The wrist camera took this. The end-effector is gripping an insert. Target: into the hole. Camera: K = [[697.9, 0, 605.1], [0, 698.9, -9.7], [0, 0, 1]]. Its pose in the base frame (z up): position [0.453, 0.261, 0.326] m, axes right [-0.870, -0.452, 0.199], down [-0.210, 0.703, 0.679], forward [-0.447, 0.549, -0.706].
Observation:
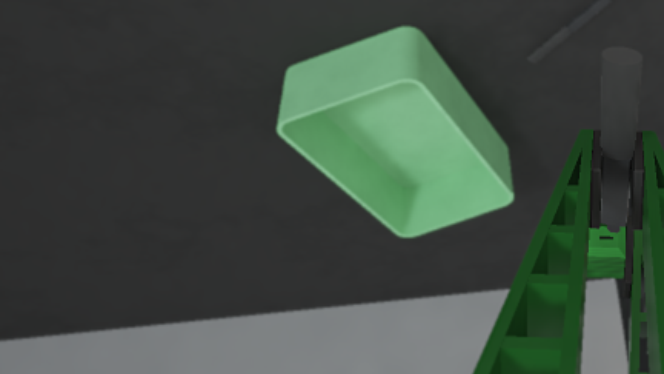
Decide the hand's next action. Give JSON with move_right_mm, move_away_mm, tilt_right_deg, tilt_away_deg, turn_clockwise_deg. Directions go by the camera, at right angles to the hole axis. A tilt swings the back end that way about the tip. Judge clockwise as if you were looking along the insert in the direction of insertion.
{"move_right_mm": -2.1, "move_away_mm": -0.7, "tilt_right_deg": 0, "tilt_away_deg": 0, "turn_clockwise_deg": -7}
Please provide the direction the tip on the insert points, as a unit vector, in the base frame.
[-0.46, 0.89, -0.06]
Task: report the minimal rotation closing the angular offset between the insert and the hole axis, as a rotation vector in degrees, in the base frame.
[0, 0, 0]
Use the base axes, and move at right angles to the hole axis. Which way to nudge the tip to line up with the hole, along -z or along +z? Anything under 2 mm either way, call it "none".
none
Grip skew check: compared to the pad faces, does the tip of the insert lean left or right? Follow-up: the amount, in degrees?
0°
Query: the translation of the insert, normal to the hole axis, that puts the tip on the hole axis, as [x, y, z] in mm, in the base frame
[1.9, 1.0, 0.1]
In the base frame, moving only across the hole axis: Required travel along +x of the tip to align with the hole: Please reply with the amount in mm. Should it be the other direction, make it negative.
1.9
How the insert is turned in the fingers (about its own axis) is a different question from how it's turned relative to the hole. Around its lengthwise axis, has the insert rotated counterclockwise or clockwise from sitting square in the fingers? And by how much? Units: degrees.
Can't tell exactly from this view: somewhere between 11° clockwise and 18° counterclockwise. A closer look or another angle would help.
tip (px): (613, 231)
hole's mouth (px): (606, 237)
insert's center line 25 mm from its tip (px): (615, 192)
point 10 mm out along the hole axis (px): (606, 223)
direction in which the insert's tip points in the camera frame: [-0.01, 0.68, 0.73]
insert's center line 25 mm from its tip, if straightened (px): (615, 192)
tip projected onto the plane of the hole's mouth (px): (613, 236)
